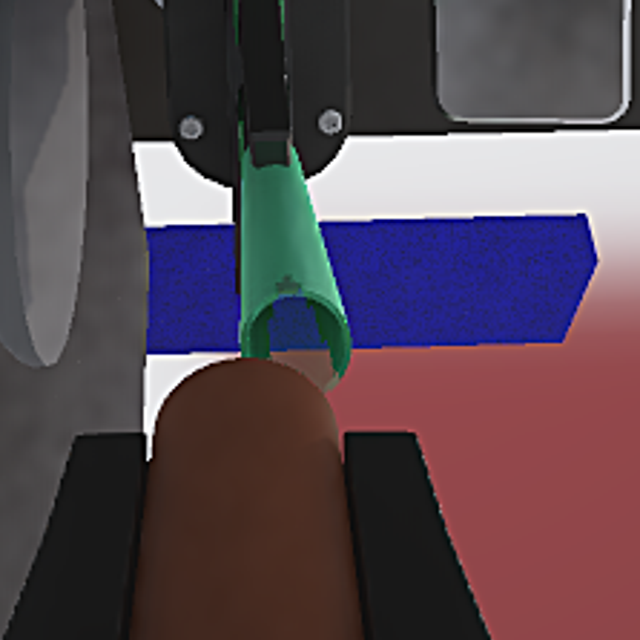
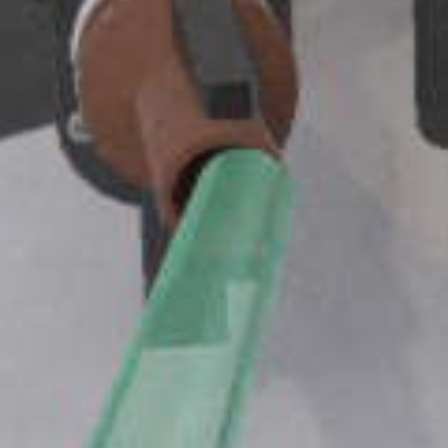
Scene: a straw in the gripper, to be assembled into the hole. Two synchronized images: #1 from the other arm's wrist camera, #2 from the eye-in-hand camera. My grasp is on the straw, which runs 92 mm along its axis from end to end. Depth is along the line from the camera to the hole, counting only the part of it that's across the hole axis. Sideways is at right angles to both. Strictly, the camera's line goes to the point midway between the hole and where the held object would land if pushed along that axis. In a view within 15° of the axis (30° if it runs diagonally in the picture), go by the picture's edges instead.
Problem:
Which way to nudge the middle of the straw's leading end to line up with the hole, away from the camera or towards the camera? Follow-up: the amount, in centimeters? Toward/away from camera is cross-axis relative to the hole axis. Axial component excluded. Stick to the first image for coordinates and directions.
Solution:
Away, 0.06 cm
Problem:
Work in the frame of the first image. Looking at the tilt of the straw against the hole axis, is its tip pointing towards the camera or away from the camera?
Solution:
Towards
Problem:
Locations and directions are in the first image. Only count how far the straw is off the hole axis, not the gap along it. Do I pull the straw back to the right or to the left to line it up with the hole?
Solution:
left
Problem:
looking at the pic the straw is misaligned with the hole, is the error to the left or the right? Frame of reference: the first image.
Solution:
to the right
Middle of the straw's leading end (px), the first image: x=296, y=345
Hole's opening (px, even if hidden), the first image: x=245, y=437
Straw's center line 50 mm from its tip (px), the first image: x=278, y=219
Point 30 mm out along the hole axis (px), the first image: x=245, y=241
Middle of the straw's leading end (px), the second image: x=246, y=195
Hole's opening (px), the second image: x=226, y=197
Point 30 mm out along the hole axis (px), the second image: x=271, y=328
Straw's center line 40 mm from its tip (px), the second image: x=175, y=406
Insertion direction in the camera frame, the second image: [-0.02, -0.21, 0.98]
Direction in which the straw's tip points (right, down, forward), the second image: [0.24, -0.22, 0.95]
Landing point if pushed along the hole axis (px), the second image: x=231, y=157
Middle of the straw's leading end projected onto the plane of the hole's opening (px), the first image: x=302, y=428
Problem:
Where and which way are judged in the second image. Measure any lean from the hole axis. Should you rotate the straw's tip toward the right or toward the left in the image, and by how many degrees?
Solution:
Toward the left, 14°
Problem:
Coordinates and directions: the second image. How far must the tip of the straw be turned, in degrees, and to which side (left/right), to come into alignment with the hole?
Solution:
14 degrees, left
